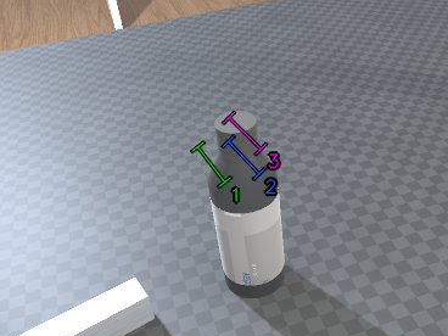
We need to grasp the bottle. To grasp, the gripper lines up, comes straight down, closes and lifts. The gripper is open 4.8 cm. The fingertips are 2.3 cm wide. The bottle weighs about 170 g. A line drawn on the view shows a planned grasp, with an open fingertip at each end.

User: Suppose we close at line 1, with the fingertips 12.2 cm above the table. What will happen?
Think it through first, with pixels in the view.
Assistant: Open fingertips: (197, 147) and (224, 182)
Way in: clear.
The fingers overlap it by 2.5 cm from their tips.
They only catch its edge, so the first finger pushes it aside.
Answer: A finger catches its edge, and pushes it aside.
